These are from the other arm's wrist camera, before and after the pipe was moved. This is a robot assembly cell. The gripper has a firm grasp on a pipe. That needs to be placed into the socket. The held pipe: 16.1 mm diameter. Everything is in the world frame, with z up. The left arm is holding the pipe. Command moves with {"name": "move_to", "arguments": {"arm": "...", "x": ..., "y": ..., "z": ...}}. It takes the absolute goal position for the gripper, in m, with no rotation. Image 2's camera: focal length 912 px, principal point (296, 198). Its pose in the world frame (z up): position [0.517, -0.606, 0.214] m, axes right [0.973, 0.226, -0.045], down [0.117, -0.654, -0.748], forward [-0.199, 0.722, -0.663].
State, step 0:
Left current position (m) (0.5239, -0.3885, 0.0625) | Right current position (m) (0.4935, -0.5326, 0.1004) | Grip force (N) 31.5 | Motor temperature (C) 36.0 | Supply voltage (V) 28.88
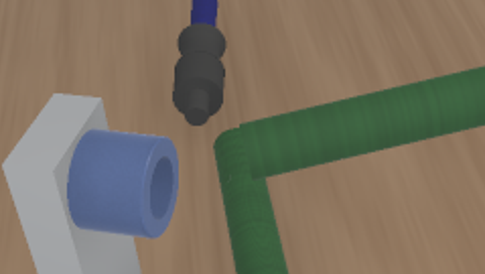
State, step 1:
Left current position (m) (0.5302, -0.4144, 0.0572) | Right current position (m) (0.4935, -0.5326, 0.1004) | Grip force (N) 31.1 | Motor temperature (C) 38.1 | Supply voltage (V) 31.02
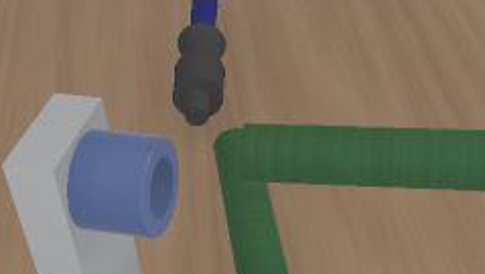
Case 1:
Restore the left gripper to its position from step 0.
{"name": "move_to", "arguments": {"arm": "left", "x": 0.5239, "y": -0.3885, "z": 0.0625}}
